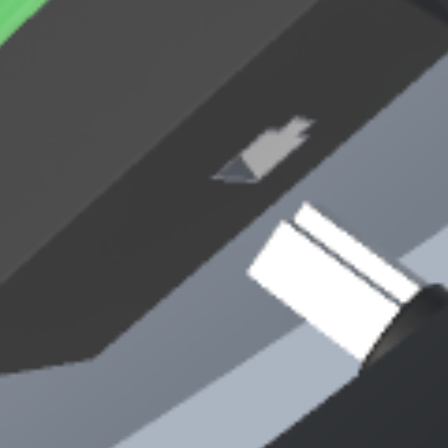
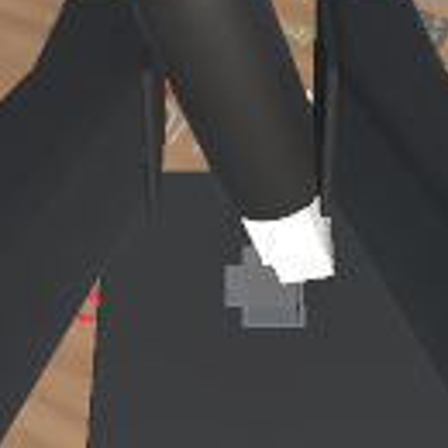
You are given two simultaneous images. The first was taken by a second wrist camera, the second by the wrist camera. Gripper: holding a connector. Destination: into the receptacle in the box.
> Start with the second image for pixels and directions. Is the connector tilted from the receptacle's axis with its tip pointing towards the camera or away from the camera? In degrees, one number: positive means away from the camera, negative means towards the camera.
0
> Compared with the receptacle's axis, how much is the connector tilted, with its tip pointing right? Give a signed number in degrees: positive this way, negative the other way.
15
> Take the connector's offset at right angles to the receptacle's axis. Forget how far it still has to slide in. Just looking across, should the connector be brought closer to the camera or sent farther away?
closer
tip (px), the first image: [282, 244]
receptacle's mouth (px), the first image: [262, 156]
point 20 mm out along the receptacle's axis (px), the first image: [380, 306]
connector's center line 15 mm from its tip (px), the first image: [397, 330]
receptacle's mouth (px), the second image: [273, 285]
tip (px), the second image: [306, 243]
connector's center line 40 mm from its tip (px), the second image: [213, 26]
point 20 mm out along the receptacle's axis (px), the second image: [272, 192]
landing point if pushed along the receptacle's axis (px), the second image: [305, 280]
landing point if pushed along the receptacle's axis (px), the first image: [235, 182]
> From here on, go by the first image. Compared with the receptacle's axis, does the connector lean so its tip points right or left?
left
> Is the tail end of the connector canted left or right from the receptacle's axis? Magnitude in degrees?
right, 15°
